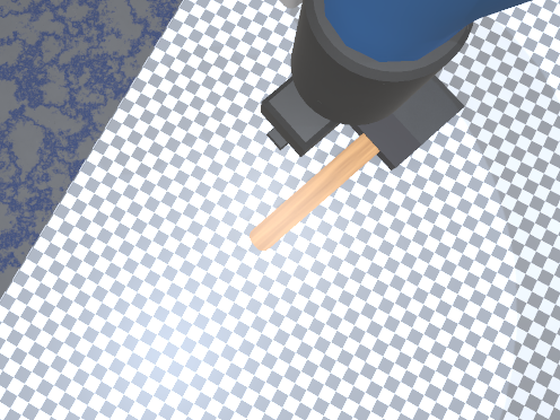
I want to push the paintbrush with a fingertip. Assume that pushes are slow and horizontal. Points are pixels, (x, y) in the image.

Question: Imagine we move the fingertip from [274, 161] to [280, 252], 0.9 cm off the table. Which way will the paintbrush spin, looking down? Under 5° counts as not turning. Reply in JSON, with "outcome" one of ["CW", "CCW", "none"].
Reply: {"outcome": "CCW"}
